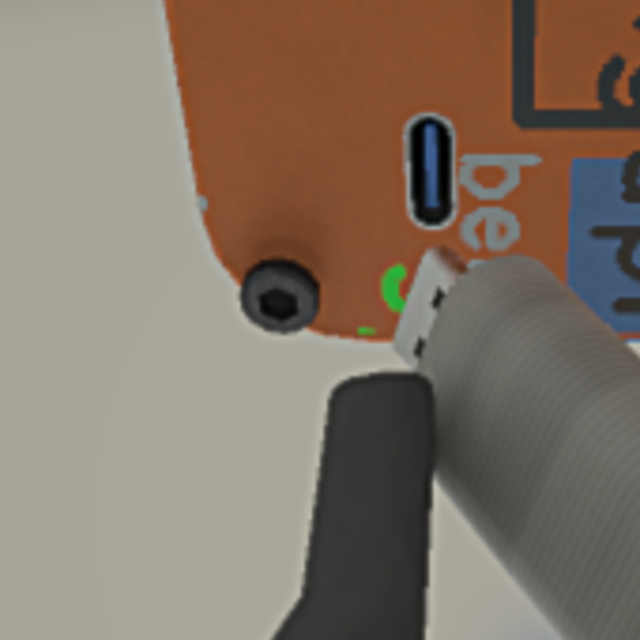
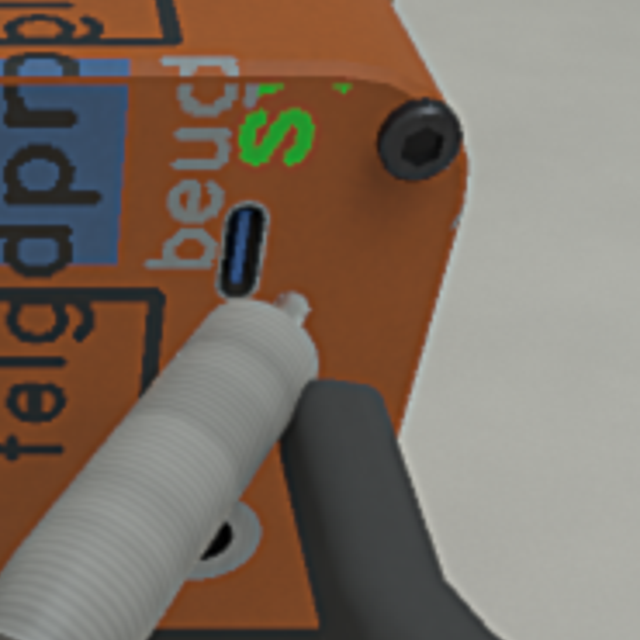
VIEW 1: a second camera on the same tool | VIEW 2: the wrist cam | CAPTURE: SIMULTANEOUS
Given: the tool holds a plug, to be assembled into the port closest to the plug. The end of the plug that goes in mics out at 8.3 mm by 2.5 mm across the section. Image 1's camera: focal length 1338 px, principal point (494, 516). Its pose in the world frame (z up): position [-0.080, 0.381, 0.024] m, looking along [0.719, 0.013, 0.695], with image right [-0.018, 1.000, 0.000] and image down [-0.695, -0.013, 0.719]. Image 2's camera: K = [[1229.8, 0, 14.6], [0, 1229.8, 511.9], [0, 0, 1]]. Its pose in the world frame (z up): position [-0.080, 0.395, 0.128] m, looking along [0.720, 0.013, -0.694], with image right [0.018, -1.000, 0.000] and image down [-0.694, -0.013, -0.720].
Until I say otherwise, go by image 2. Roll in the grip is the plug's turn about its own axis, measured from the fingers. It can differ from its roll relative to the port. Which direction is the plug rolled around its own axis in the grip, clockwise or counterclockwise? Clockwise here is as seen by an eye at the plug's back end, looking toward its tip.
Clockwise

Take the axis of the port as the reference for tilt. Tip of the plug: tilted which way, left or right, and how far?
28° to the right

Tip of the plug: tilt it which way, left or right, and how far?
28° to the left

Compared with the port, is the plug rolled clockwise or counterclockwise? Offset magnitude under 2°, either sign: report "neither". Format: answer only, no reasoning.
Clockwise

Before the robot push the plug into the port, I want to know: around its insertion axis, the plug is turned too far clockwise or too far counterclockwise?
Too far clockwise

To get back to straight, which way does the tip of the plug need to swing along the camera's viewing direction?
Toward the camera

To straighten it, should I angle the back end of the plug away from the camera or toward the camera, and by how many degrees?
Away from the camera, 11 degrees

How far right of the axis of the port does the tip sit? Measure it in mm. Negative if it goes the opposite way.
0.8

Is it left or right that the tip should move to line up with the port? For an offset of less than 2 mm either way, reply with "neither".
neither

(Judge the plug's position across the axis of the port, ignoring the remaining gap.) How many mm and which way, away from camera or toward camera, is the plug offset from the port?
1.5 mm toward the camera.

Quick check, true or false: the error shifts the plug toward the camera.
True
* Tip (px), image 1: (421, 299)
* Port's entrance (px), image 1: (431, 172)
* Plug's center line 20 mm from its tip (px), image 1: (583, 477)
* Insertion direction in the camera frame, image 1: [0.00, -0.70, 0.72]
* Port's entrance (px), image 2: (241, 252)
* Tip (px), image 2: (272, 331)
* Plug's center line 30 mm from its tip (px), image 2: (82, 590)
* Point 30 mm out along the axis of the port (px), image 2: (303, 504)
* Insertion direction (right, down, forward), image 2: [0.00, -0.69, 0.72]
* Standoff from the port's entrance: 13.5 mm
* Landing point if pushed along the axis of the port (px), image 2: (247, 234)
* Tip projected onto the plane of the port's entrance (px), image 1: (428, 193)
